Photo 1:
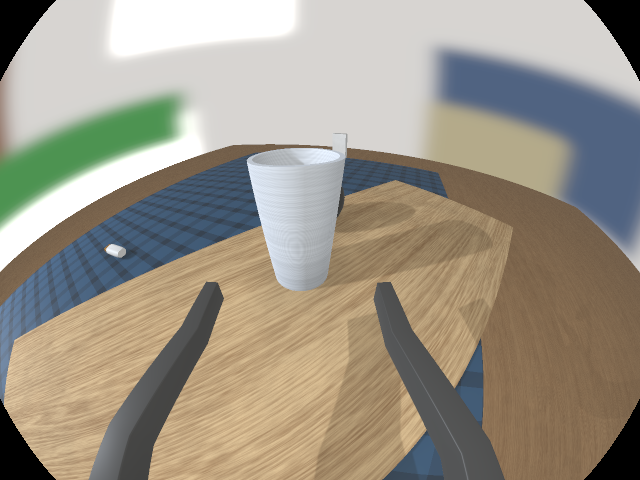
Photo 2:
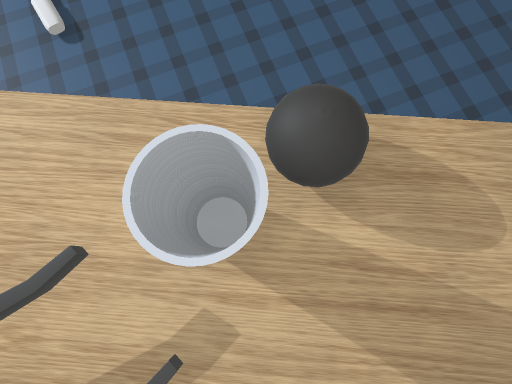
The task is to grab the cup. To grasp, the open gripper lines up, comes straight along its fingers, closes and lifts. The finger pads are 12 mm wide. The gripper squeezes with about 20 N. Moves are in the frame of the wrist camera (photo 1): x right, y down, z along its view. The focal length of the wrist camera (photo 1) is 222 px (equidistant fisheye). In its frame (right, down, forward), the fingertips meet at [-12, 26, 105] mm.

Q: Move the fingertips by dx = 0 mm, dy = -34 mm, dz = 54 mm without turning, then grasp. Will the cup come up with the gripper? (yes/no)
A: yes
